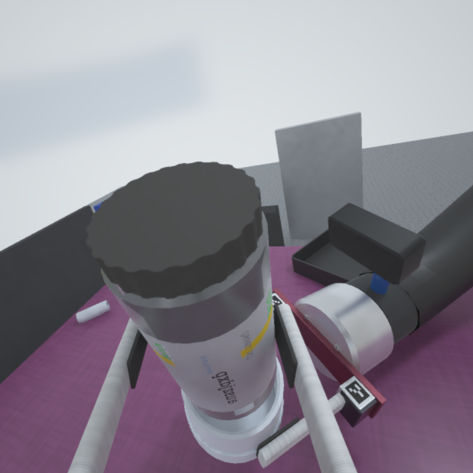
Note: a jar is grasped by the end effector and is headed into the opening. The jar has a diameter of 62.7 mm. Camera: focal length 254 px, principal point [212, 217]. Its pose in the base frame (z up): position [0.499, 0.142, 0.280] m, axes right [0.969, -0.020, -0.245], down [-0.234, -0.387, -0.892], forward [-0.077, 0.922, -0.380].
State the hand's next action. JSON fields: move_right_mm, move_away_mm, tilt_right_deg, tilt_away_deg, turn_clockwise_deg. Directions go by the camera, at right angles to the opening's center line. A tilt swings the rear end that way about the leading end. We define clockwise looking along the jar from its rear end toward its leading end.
{"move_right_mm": 1.5, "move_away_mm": 4.1, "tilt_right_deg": 6, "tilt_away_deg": 5, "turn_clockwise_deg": 0}
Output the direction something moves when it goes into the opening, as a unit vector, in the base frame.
[-0.15, 0.17, -0.97]
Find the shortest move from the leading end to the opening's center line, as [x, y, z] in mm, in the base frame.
[1.6, 4.1, 0.5]
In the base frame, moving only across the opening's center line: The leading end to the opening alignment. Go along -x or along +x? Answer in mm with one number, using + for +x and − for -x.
+1.6
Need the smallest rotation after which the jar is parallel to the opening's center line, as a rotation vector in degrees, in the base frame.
[-5, 6, 2]
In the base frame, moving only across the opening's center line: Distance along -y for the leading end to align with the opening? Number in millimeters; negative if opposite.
-4.1
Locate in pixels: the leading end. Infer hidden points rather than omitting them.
[227, 361]
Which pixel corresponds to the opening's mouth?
[231, 374]
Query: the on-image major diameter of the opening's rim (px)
98 px
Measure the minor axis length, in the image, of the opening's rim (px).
90 px
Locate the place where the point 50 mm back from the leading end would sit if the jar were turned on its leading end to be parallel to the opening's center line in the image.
[222, 313]
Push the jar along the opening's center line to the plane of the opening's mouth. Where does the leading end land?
[229, 380]
